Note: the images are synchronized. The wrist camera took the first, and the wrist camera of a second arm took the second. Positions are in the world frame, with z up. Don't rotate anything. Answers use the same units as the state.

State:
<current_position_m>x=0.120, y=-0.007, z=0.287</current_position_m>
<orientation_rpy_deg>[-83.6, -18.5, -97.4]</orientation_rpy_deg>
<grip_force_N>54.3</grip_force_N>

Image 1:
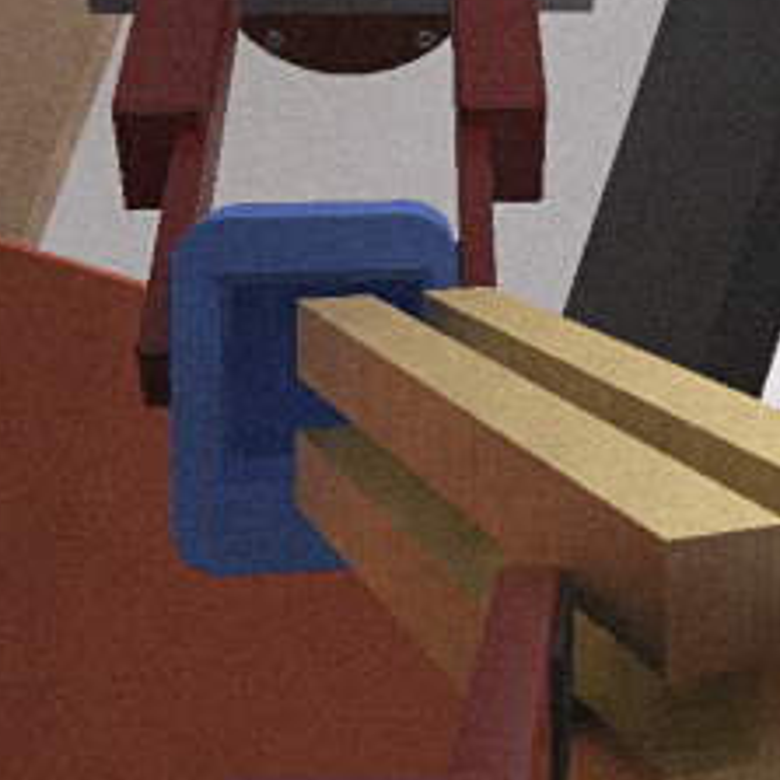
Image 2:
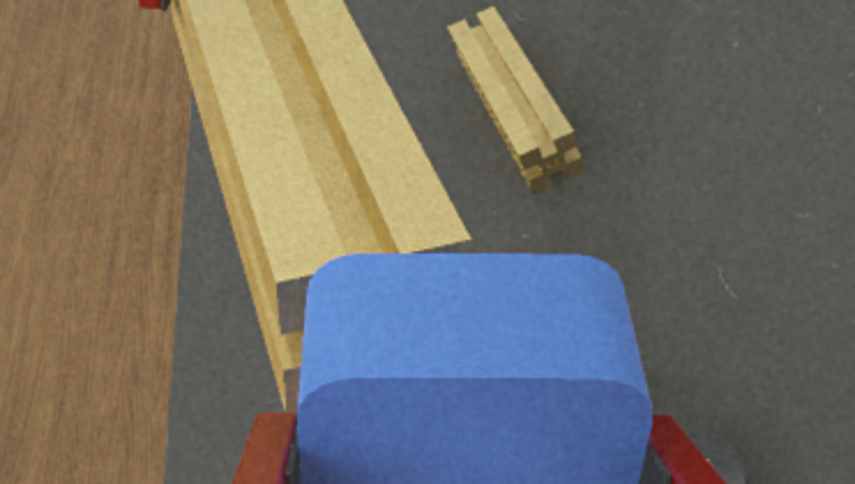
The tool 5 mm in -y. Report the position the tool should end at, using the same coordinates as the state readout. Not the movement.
x=0.120, y=-0.012, z=0.287
